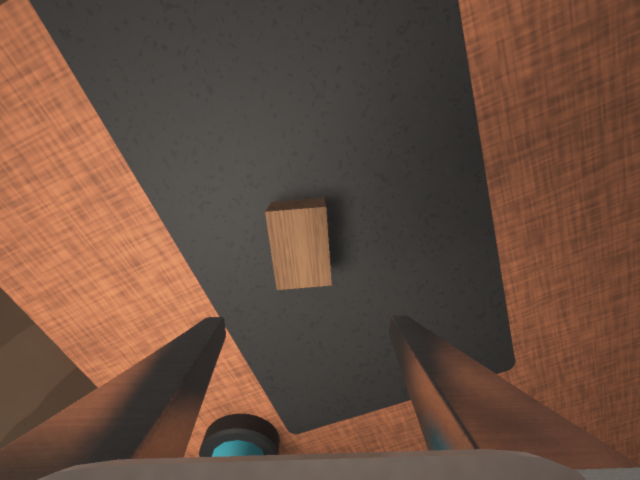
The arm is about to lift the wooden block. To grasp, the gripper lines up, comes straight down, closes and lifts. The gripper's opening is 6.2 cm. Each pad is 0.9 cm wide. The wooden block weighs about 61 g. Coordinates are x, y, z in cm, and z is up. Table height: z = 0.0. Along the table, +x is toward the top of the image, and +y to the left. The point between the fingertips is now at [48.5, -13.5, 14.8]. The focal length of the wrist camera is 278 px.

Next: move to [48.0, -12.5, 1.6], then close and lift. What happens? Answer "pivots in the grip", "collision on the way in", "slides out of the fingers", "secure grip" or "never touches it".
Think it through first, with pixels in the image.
Open fingertips: [258, 229] and [333, 230]
Their height above the table: 1.6 cm
Way in: clear.
The fingers overlap it by 1.8 cm from their tips.
Width at the pads: 4.6 cm
Once gripped, the pads press on it about 5° from head-on.
Weight: about 61 g
Center of mass: [300, 242], 1.1 cm horizontally from the middle of where it's gripped
The pads can hold that.
Answer: secure grip
